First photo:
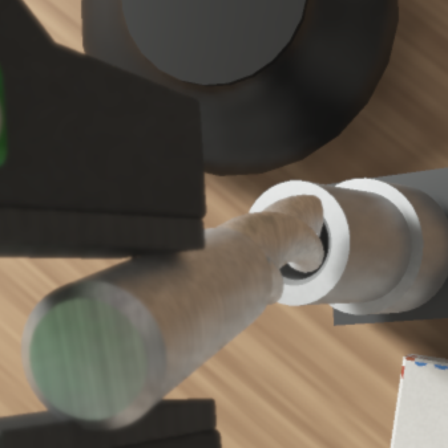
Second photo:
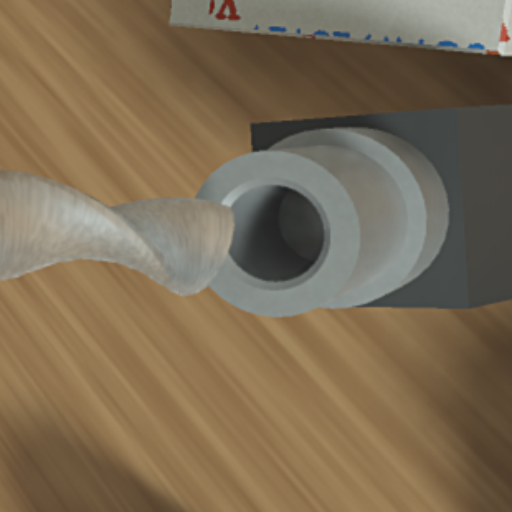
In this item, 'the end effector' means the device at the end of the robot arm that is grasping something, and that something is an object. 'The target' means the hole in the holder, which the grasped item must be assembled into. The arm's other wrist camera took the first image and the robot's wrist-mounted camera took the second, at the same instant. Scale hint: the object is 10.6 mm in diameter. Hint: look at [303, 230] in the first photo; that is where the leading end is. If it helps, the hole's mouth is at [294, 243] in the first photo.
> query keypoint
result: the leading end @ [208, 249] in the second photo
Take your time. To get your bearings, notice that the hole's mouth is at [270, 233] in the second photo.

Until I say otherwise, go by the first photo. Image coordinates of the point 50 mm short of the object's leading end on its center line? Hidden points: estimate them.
[212, 284]
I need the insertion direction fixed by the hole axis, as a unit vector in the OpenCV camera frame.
[0.51, -0.05, 0.86]
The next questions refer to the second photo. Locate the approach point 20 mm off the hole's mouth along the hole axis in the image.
[204, 251]
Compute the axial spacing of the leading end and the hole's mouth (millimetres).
5.7 mm
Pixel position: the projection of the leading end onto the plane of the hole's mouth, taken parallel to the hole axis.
[226, 244]
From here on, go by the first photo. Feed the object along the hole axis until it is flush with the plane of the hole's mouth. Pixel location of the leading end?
[322, 232]
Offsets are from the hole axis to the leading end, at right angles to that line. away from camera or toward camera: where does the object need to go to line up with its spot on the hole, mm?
away from camera, 4.6 mm
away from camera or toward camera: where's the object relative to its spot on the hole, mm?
toward camera, 4.6 mm
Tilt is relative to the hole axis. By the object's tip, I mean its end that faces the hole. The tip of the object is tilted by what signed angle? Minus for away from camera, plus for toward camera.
-19°
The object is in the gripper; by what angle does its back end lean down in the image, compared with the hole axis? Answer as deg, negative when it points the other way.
7
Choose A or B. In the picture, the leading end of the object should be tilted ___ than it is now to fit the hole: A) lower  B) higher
A
